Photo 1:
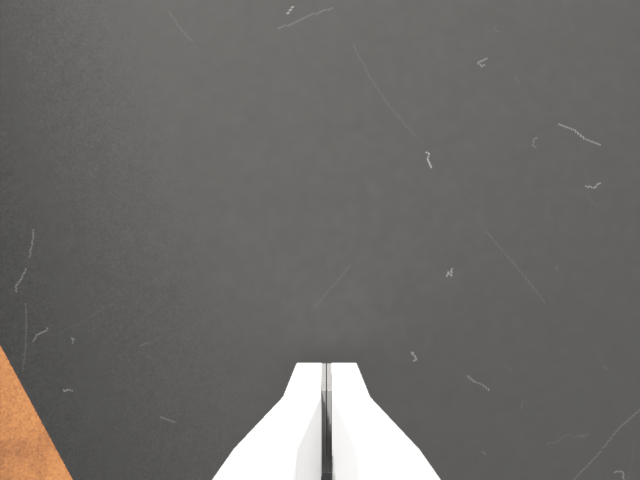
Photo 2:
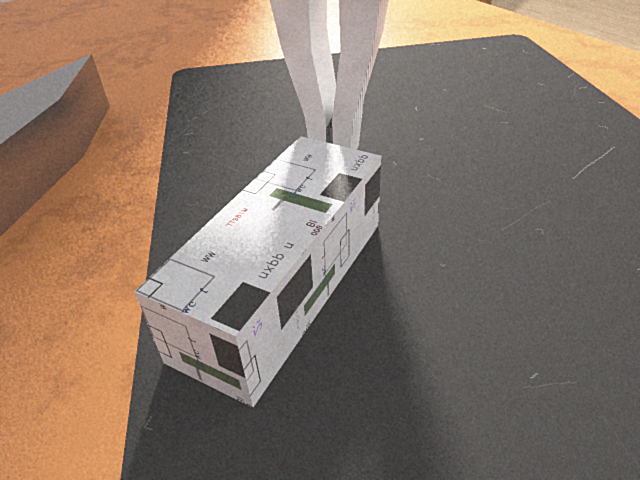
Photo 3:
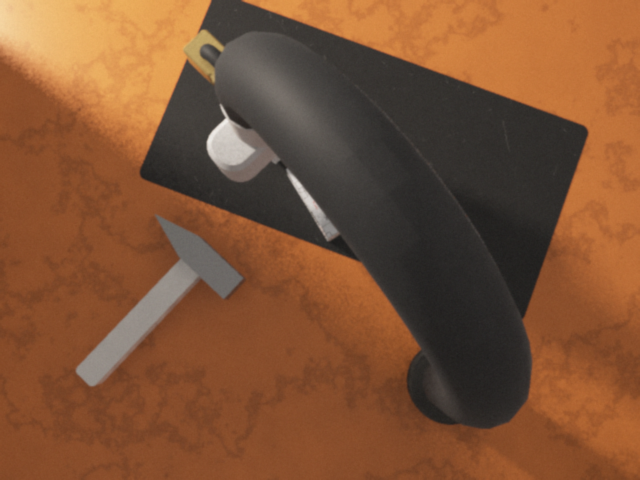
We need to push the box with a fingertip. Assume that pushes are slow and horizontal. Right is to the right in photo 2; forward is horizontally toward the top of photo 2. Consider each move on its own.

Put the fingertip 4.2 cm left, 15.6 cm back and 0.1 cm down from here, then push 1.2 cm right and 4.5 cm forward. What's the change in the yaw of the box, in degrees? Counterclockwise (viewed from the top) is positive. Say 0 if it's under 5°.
0

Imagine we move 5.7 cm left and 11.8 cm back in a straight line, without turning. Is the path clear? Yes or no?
No

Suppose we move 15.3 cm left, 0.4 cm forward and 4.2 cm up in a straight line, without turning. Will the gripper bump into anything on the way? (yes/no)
no

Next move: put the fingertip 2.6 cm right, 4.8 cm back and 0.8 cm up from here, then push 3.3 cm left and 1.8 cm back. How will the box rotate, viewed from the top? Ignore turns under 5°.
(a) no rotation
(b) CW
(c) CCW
c

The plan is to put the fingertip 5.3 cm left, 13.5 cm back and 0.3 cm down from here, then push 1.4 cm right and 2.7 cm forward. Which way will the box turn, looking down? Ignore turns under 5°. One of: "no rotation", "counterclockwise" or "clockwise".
no rotation
